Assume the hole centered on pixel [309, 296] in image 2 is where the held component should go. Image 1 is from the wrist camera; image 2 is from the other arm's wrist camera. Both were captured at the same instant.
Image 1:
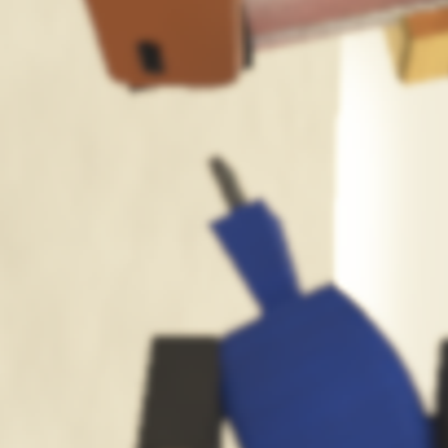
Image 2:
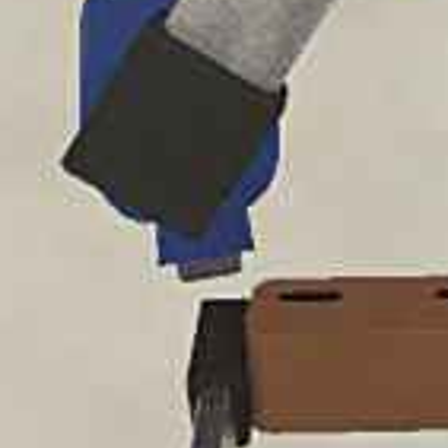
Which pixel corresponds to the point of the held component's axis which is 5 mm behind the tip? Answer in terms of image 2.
(206, 249)
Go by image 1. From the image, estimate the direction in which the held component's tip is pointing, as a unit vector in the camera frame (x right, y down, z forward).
[-0.41, -0.85, 0.33]
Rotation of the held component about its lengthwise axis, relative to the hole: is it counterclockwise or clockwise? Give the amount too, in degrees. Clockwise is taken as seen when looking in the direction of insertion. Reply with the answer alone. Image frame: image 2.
12° counterclockwise
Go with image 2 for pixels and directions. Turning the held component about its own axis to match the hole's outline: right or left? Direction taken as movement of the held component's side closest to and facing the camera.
Left
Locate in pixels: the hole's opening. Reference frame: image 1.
(151, 58)
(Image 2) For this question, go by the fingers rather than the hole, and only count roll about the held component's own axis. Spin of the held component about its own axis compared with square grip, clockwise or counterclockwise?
Counterclockwise
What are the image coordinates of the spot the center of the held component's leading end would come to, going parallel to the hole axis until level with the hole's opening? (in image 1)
(222, 103)
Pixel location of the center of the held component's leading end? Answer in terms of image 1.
(220, 165)
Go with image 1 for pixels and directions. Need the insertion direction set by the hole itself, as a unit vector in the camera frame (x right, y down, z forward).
[0.00, -0.93, 0.38]
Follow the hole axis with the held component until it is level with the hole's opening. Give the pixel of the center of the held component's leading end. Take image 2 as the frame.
(214, 325)
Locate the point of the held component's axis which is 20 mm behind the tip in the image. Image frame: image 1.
(288, 318)
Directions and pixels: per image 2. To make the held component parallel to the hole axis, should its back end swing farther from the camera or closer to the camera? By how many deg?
24° farther
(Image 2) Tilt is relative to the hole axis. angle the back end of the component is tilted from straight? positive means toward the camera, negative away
+24°
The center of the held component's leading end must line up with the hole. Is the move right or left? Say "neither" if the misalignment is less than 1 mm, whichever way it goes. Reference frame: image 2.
Right
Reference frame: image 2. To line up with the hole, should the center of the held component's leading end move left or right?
Right
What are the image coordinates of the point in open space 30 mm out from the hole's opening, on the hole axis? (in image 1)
(135, 325)
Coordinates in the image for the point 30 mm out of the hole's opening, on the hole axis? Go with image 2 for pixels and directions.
(303, 97)
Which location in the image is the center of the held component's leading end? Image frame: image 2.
(211, 273)
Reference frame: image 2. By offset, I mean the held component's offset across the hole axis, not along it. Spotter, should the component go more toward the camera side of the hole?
No
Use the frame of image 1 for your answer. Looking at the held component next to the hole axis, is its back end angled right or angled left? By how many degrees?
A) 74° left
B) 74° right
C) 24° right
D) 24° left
C
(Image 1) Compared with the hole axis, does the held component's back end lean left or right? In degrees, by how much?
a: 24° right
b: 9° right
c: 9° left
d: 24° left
a
